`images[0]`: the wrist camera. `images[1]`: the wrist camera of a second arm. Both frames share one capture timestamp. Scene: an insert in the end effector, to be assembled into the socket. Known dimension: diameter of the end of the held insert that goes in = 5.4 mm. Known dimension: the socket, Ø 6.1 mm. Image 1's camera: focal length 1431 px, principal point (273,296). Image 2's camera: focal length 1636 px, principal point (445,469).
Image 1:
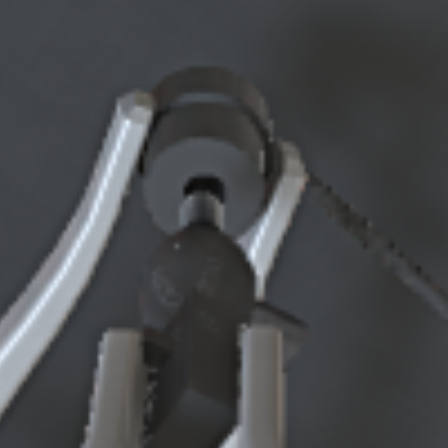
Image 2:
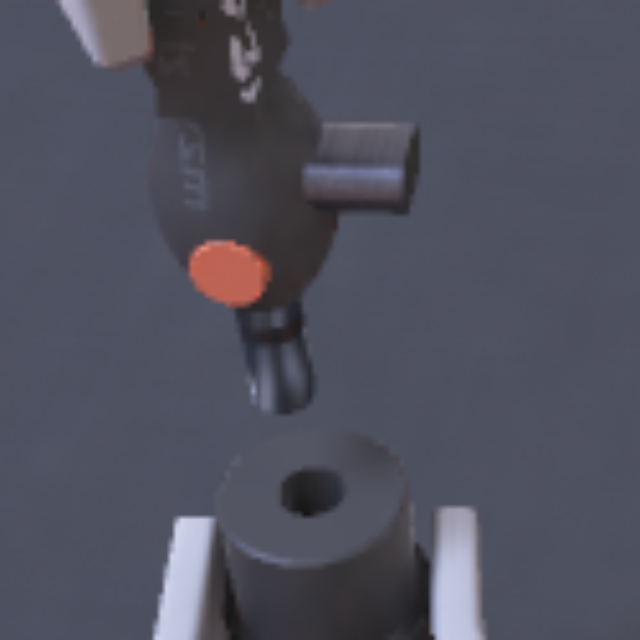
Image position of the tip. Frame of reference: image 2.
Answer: (284,393)
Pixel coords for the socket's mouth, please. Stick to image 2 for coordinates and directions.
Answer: (312,491)
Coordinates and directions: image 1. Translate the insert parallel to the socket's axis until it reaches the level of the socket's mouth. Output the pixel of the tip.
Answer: (202,177)
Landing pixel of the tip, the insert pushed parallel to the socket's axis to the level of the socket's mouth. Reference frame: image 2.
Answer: (298,475)
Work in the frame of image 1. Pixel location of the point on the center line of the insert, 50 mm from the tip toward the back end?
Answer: (192,434)
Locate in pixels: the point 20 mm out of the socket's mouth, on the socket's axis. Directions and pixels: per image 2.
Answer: (283,315)
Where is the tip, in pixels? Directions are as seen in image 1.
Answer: (202,209)
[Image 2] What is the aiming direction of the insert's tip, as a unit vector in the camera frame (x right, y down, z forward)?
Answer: [0.07, 0.69, 0.72]
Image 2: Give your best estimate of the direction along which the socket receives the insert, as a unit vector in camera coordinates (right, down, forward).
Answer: [0.06, 0.71, 0.70]
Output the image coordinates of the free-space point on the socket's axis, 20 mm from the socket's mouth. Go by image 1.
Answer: (205,261)
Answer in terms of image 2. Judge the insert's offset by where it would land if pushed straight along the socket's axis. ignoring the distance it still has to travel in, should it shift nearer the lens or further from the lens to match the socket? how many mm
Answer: nearer the lens, 2.3 mm
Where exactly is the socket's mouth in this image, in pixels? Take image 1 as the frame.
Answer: (205,193)
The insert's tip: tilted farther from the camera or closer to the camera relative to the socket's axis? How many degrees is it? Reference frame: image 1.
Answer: Closer, 1°
